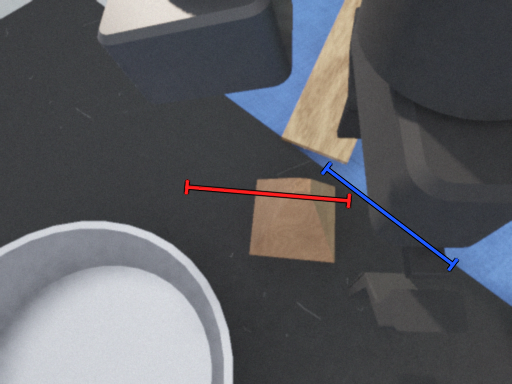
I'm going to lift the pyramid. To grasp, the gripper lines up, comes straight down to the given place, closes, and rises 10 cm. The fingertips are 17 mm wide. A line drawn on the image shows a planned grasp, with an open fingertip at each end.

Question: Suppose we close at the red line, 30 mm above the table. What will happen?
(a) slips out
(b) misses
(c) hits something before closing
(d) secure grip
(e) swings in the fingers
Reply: d
